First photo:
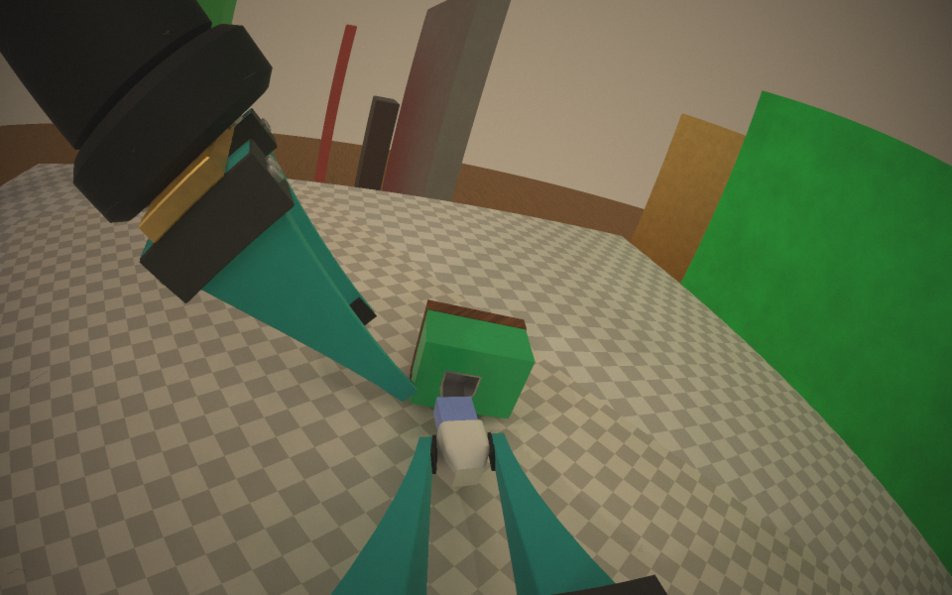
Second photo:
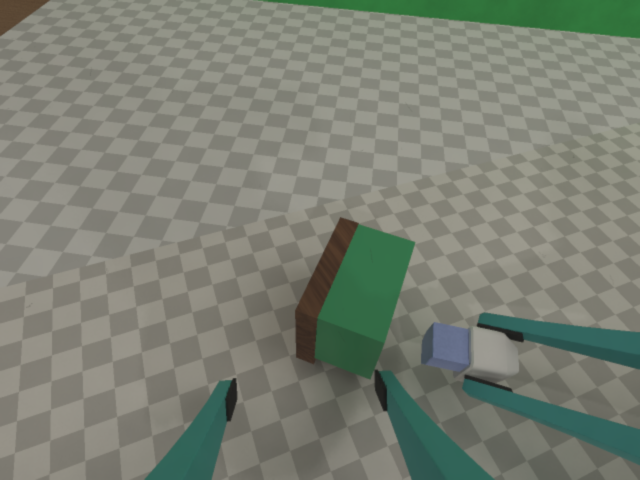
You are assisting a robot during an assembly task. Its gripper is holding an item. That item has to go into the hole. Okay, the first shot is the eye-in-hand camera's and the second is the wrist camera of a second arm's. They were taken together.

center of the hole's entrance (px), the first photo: [458, 388]
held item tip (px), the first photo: [450, 408]
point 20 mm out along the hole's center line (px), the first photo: [460, 424]
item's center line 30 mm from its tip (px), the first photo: [467, 476]
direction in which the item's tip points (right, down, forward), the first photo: [-0.23, -0.57, 0.79]
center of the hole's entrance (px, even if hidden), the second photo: [388, 324]
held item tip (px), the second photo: [426, 345]
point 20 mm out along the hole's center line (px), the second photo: [440, 343]
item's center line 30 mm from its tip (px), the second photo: [509, 363]
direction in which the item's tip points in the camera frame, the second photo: [-0.98, -0.20, 0.04]
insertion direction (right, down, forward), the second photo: [-0.93, -0.31, 0.20]
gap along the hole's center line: 15.0 mm
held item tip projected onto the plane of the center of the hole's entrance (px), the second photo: [386, 331]
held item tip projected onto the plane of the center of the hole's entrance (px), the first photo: [449, 382]

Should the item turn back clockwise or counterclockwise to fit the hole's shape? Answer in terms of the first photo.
clockwise

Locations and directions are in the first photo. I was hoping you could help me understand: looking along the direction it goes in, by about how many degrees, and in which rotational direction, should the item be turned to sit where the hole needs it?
4° clockwise

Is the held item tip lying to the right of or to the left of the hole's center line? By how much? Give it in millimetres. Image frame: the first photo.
left, 3.4 mm

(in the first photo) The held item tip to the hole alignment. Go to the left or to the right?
right

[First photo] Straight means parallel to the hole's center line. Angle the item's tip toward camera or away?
away

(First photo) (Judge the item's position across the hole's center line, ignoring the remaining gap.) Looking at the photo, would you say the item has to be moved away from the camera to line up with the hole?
Yes

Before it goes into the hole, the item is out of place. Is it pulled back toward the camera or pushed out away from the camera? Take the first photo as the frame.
Pulled back
